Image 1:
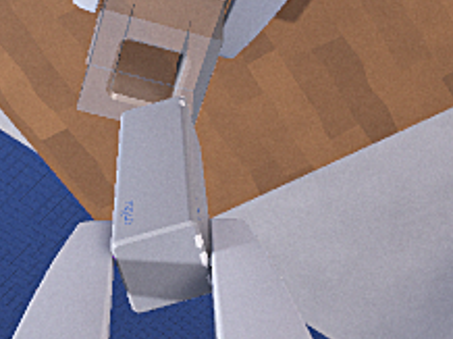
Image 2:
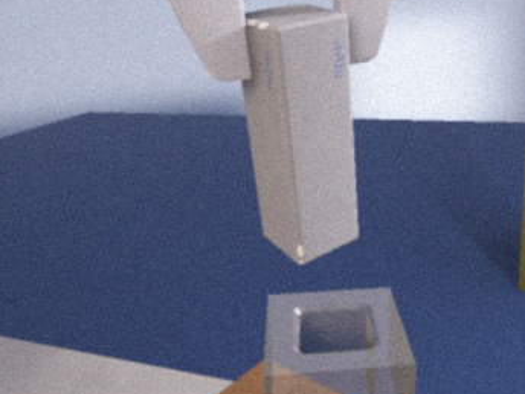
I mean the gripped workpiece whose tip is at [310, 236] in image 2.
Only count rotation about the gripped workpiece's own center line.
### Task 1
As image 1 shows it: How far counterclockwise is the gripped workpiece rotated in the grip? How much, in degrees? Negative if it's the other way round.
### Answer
16.2

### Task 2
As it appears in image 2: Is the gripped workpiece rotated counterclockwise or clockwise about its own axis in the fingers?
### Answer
Counterclockwise

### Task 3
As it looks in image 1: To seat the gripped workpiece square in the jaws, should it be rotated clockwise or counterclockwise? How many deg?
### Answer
16.2 deg clockwise
